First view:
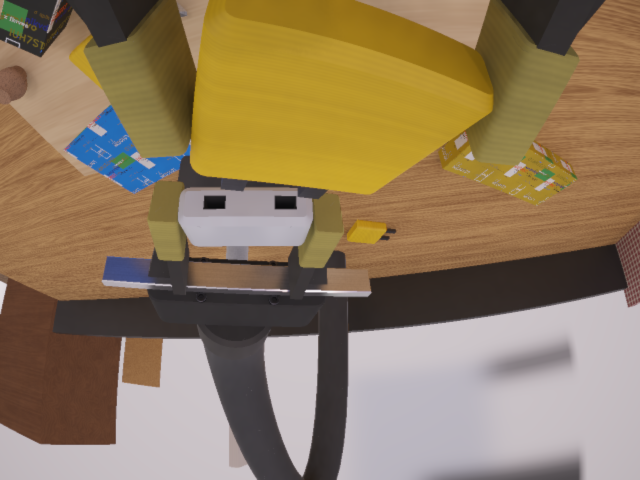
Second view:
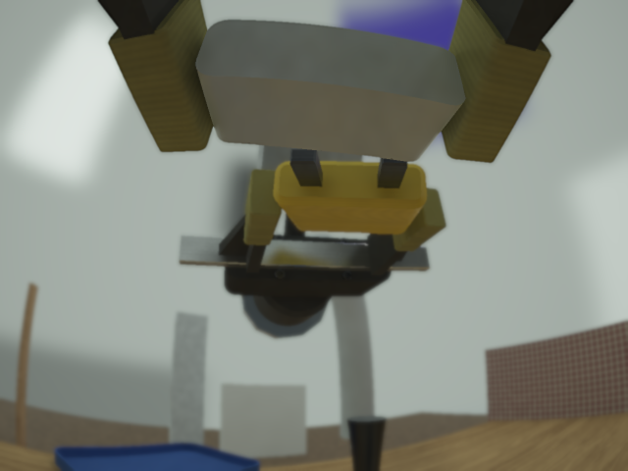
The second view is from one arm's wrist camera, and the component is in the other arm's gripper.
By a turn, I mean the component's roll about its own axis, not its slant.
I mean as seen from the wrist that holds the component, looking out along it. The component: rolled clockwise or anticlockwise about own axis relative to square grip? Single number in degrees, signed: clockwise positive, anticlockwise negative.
-3
